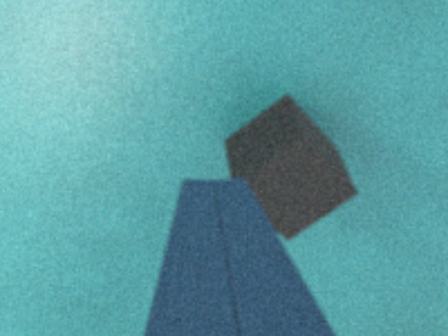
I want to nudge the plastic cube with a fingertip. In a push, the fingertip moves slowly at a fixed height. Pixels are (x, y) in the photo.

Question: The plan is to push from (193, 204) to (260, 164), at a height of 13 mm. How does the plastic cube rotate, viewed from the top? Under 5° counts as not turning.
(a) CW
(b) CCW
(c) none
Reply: a
